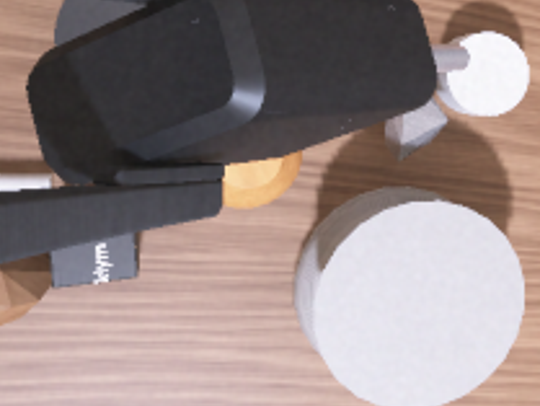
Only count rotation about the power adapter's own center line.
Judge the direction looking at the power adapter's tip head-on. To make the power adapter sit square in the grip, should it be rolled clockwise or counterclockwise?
Counterclockwise
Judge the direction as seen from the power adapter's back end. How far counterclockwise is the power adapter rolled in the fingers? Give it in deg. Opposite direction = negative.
18
